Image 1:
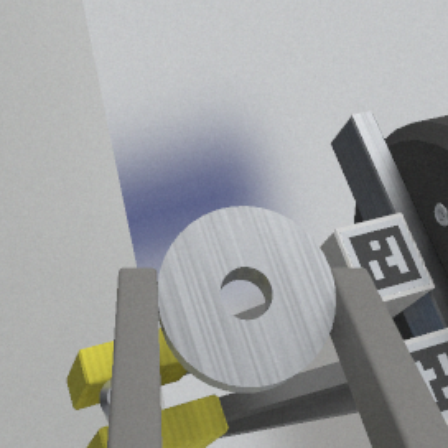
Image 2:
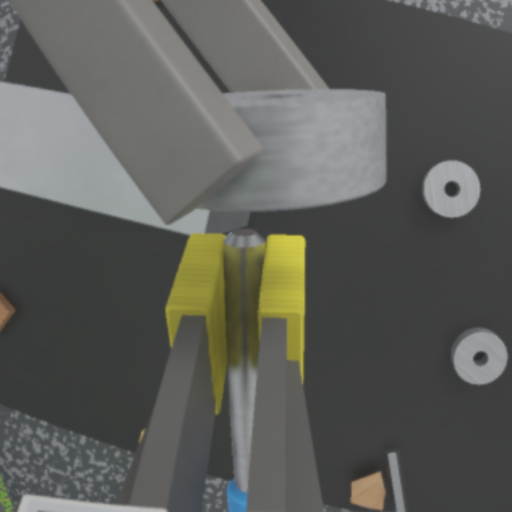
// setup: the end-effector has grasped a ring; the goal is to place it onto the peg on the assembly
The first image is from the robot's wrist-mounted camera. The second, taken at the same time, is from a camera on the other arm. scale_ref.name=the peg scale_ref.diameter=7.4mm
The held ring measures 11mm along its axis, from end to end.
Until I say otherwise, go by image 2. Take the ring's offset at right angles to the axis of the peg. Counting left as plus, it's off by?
-4.2 mm

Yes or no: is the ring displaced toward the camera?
Yes

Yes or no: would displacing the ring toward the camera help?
No

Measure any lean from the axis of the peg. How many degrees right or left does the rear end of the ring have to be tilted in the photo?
4° right.
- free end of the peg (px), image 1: (119, 396)
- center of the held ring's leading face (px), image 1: (241, 304)
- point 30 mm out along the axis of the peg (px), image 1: (109, 367)
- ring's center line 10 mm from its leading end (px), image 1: (245, 294)
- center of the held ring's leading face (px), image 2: (272, 183)
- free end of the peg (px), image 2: (244, 232)
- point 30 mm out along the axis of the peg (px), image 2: (246, 57)
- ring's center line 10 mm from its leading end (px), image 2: (269, 106)
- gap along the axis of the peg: 14.3 mm
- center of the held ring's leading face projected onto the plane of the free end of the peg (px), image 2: (272, 287)
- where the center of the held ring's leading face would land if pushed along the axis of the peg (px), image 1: (235, 323)

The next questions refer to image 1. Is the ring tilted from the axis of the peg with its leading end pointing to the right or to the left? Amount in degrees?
0°
